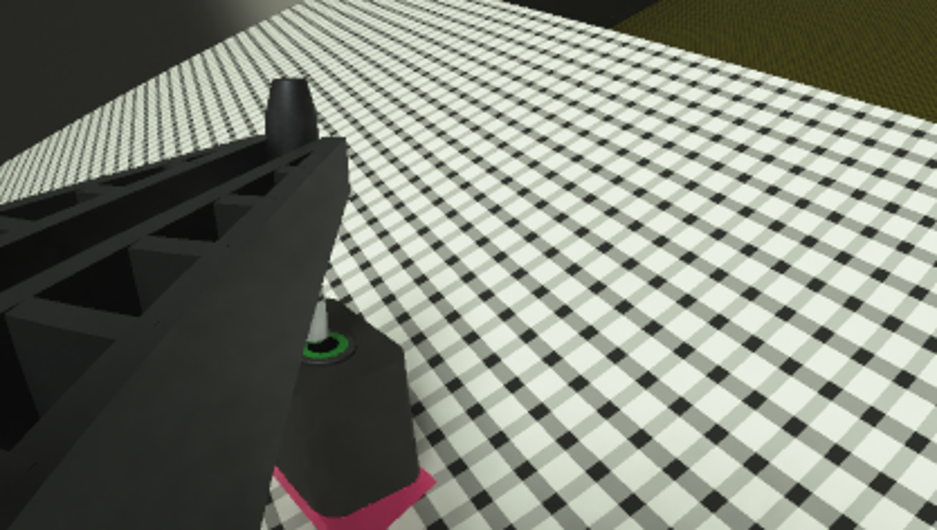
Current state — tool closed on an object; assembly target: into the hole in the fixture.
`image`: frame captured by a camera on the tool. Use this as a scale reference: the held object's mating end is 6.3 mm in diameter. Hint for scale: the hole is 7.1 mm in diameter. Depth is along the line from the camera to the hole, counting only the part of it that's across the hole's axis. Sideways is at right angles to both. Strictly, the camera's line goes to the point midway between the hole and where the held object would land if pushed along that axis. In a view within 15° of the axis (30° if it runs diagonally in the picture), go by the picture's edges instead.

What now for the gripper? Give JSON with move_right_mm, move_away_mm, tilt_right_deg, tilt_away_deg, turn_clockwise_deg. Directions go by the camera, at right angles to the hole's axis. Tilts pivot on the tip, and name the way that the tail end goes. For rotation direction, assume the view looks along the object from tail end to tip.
{"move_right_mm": 1.5, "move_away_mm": 4.9, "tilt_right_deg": -1, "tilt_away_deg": -3, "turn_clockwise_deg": 0}
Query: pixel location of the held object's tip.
[314, 338]
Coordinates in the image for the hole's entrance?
[322, 344]
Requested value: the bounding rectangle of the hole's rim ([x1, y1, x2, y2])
[306, 336, 338, 353]
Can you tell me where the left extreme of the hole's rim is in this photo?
[306, 346]
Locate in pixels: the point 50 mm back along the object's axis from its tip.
[289, 91]
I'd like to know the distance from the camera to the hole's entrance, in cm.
15.1 cm
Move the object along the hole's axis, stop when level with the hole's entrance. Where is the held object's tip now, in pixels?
[317, 357]
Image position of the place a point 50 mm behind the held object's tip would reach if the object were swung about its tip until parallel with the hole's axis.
[285, 93]
